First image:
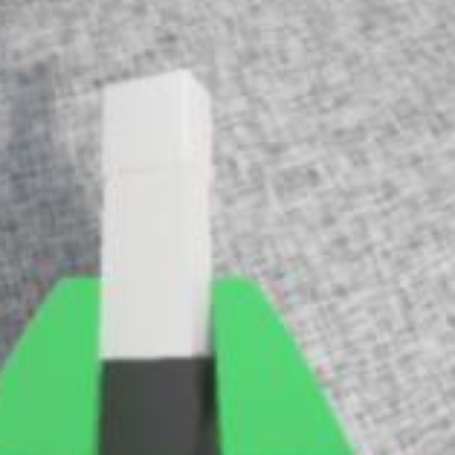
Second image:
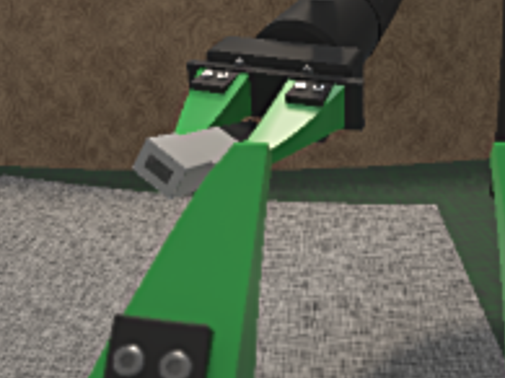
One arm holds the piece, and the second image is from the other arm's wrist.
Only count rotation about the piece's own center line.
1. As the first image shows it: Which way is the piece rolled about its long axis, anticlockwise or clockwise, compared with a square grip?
anticlockwise

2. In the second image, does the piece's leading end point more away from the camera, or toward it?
toward

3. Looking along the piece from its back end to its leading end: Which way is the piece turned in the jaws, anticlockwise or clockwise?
anticlockwise

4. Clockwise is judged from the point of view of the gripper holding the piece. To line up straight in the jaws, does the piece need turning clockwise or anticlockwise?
clockwise

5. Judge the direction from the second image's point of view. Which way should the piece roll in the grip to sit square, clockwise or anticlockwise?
anticlockwise
